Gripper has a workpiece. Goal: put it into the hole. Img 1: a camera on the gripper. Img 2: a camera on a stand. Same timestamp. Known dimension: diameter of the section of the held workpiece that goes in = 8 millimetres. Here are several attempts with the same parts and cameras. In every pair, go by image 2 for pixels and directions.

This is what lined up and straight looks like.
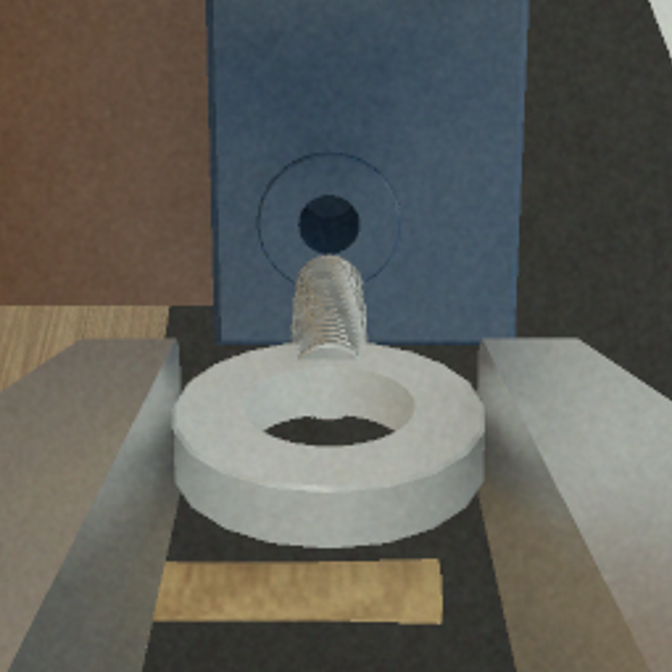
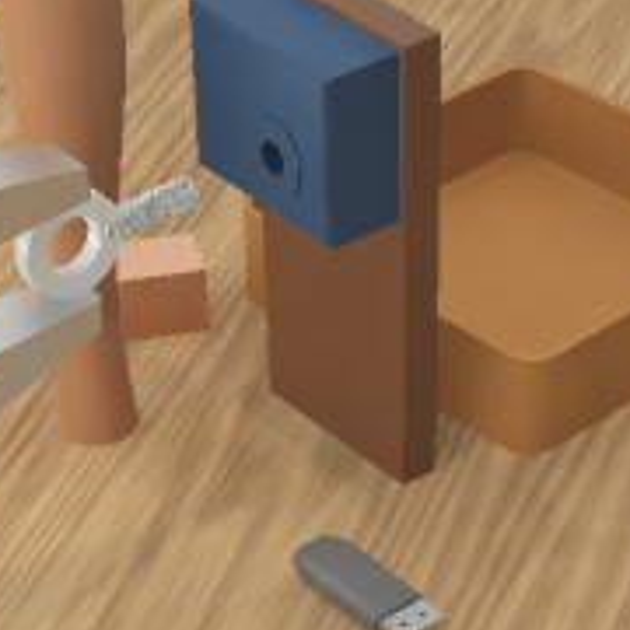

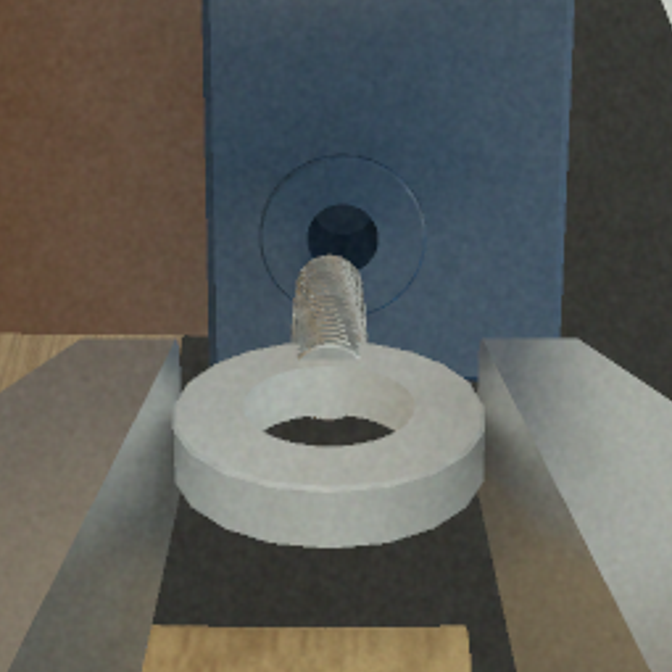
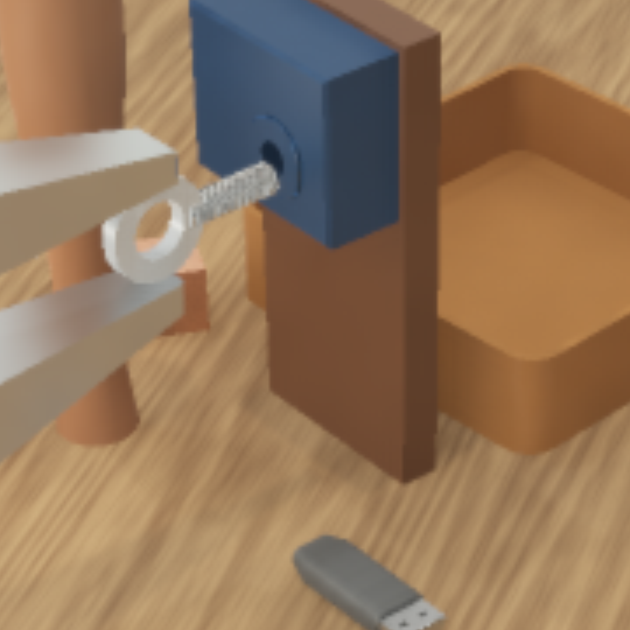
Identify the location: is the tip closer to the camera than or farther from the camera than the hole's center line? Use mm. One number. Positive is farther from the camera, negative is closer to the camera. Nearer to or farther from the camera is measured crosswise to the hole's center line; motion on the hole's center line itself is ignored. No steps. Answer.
-2.7

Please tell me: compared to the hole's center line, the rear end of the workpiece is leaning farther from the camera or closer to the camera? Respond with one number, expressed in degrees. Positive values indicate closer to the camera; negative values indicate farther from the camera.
3
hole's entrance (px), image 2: (272,158)
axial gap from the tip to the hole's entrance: 4.7 mm

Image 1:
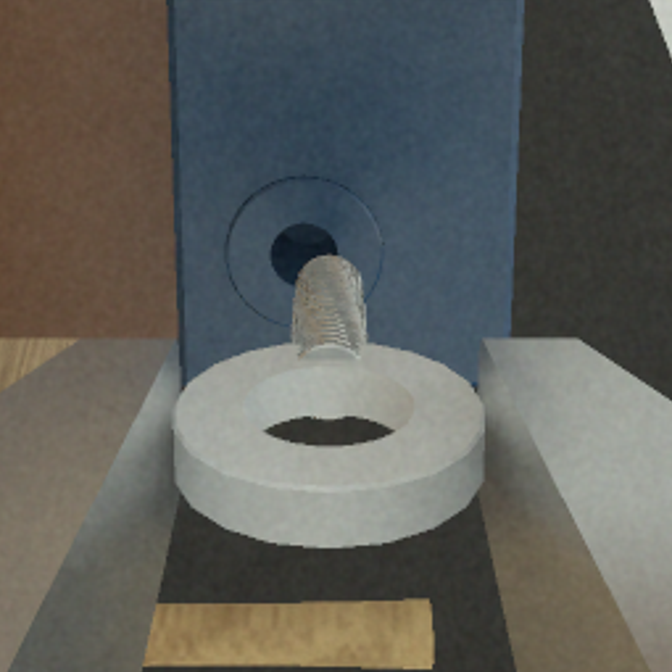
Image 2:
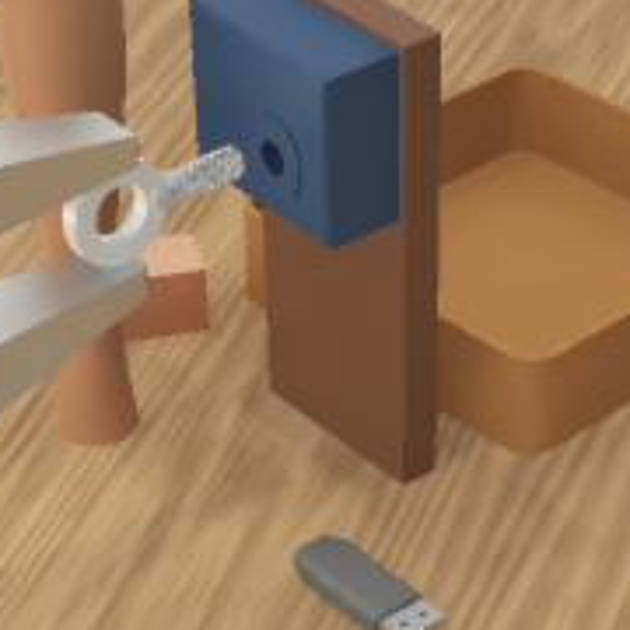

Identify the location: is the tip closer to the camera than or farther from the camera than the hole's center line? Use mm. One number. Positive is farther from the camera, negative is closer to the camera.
-1.8

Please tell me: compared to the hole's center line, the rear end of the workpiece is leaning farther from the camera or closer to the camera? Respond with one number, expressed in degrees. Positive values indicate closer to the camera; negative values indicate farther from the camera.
0
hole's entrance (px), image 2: (272,158)
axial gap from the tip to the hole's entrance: 10.9 mm
